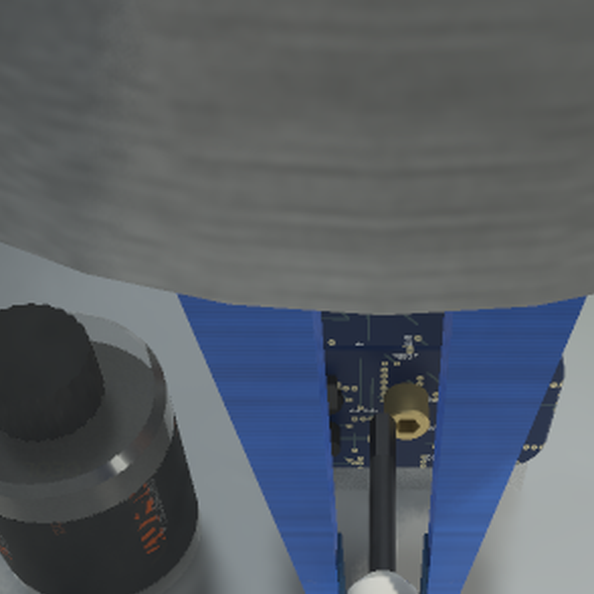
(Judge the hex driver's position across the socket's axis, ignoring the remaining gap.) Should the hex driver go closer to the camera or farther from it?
Farther
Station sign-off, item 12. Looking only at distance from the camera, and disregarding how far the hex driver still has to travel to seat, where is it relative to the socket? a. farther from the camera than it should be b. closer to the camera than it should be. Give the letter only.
b
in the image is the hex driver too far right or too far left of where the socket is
too far left
